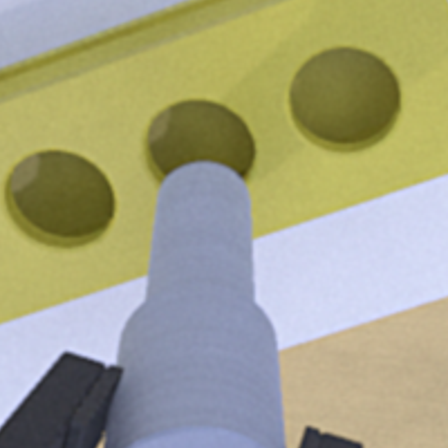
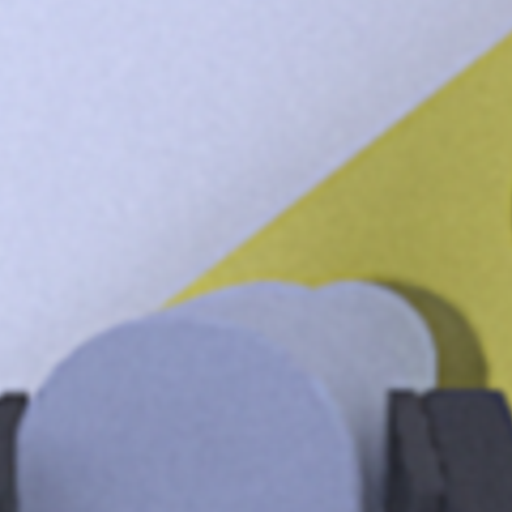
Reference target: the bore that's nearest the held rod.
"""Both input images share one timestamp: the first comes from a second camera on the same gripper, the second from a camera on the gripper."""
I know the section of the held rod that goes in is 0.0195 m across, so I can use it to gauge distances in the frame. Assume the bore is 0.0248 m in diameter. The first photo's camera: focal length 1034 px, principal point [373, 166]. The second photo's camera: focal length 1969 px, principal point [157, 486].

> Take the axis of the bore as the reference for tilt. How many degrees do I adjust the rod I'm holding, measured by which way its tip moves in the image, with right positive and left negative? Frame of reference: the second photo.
-6°
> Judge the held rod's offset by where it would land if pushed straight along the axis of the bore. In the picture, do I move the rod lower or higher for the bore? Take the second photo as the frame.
Move it lower in the picture.
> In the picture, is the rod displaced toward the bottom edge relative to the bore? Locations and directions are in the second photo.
No
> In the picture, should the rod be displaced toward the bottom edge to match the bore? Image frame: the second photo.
Yes
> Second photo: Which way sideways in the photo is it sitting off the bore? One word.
left
